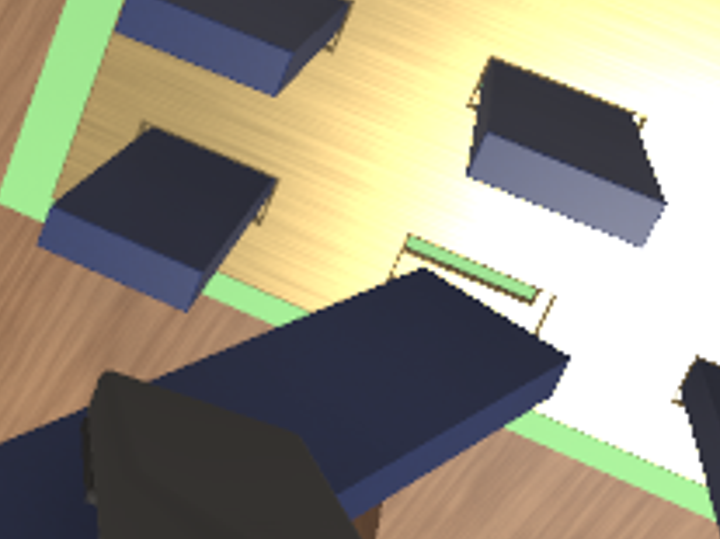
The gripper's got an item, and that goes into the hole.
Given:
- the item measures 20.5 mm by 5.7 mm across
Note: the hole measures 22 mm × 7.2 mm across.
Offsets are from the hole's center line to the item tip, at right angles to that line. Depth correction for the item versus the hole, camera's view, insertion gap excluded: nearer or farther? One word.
farther

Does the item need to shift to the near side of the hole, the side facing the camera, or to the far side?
far

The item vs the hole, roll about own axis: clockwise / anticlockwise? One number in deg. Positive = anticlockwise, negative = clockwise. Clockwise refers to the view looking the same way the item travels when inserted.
0

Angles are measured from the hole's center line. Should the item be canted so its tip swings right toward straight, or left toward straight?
Left
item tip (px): (487, 329)
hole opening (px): (470, 288)
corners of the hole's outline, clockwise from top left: (410, 236), (553, 297), (531, 339), (390, 279)
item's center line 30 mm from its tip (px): (350, 399)
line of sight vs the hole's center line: 17 deg
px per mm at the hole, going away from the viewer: 6.5
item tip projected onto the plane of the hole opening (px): (494, 237)
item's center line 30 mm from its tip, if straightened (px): (480, 422)
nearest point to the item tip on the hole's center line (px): (458, 390)
